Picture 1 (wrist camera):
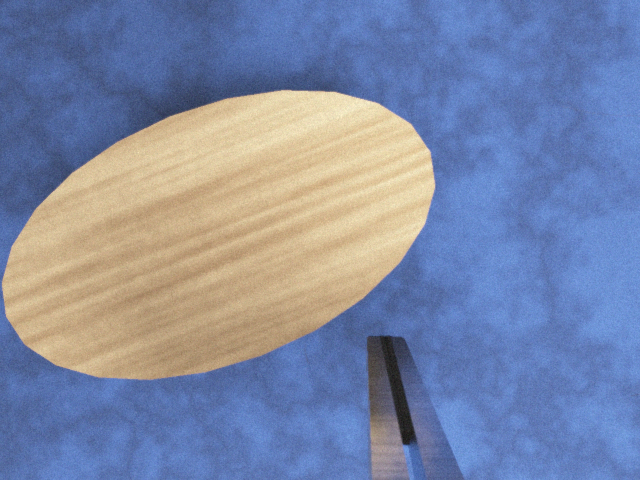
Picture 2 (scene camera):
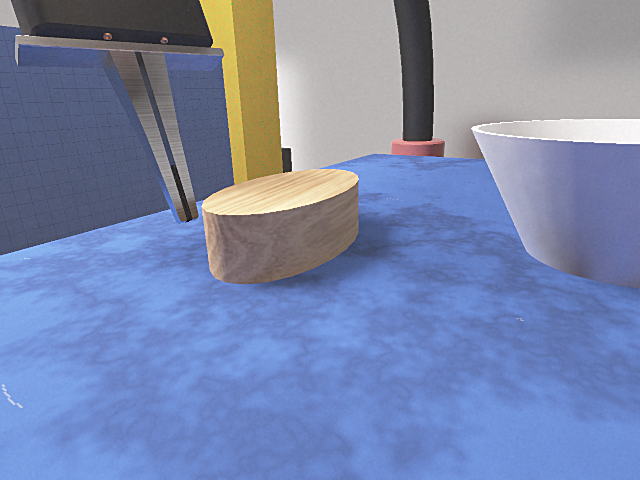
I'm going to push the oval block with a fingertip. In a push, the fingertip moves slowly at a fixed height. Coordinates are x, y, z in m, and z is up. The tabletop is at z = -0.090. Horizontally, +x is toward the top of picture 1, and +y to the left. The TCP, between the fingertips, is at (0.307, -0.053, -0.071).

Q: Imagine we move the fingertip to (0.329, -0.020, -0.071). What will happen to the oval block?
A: It slides along with almost no turn.
